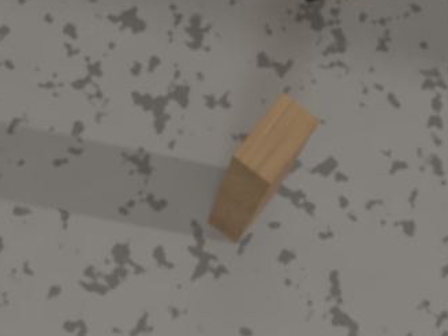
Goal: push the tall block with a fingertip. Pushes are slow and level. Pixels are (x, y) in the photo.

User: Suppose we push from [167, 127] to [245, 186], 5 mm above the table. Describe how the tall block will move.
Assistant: It slides, and turns clockwise by about 40° (seen from above).
